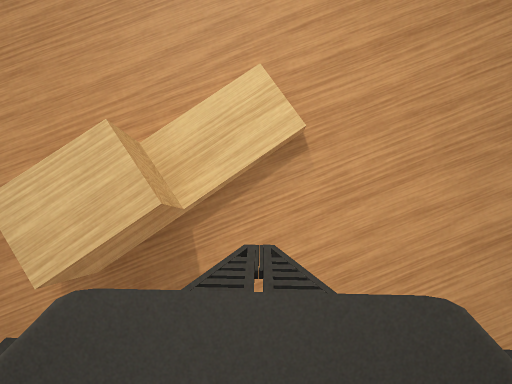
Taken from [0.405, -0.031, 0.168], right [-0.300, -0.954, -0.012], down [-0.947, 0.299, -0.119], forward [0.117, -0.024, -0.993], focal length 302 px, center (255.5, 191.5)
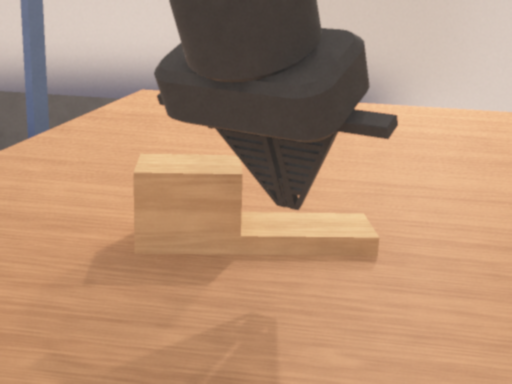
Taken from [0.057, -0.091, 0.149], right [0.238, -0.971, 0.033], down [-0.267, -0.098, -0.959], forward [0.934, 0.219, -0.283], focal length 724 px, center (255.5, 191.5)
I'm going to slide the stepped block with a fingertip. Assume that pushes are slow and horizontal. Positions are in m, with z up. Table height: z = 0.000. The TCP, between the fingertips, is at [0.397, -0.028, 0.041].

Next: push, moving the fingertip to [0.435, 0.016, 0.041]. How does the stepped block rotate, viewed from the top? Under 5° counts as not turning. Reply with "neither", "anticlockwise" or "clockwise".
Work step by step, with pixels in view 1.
The push goes from [259, 248] to [132, 192].
In view 1, it goes mostly left.
The center of mass is at [134, 187]. Projected to the push's height, it's at [112, 180].
The push's line passes through the center of mass.
Pushing left, through the center of mass, slides it with almost no turn.
Answer: neither

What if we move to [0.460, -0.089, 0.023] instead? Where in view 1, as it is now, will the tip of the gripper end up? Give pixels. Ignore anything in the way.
[336, 87]

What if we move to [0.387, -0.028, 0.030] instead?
[265, 267]

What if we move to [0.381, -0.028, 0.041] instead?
[270, 286]
